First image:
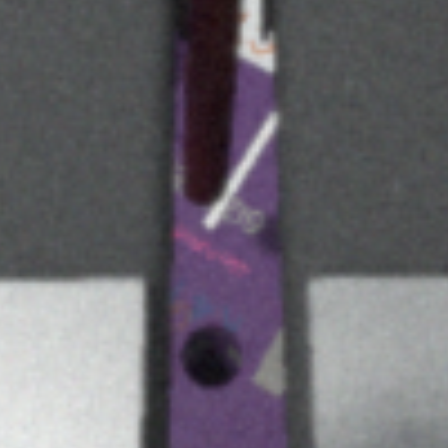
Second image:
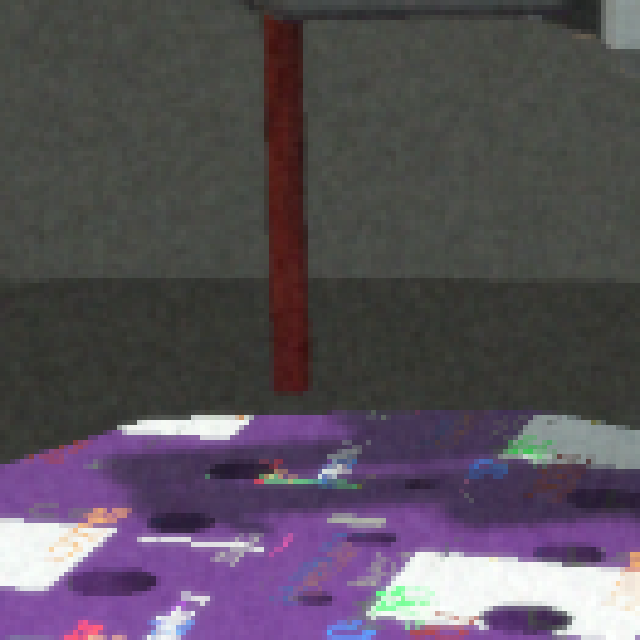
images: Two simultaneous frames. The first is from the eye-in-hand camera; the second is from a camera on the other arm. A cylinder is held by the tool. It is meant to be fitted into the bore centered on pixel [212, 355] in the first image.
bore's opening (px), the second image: (371, 537)
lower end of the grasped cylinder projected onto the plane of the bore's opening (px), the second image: (291, 545)

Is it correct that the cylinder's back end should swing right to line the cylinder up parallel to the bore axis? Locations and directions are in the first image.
no

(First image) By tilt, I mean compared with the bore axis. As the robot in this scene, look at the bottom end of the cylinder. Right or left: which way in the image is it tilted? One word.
left

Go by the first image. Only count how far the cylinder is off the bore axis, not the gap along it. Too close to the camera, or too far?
Too far.

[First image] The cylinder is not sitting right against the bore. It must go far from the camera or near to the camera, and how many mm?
Near to the camera, by 10.7 mm.
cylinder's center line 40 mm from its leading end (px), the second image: (283, 71)
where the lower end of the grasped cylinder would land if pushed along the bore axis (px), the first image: (207, 258)
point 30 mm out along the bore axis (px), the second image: (373, 309)
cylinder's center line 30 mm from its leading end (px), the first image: (213, 32)
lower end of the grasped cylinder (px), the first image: (204, 184)
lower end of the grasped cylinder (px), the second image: (291, 389)
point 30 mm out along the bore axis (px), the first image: (208, 253)

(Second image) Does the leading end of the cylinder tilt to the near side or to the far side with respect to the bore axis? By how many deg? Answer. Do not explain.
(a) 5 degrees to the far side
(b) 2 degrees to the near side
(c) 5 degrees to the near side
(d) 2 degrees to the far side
b
